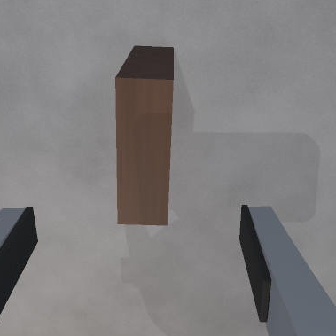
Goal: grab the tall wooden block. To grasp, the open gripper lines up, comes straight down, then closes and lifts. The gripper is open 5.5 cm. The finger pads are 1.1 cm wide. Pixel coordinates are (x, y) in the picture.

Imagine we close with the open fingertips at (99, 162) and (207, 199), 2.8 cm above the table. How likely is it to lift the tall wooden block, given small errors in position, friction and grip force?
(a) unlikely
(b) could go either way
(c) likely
b
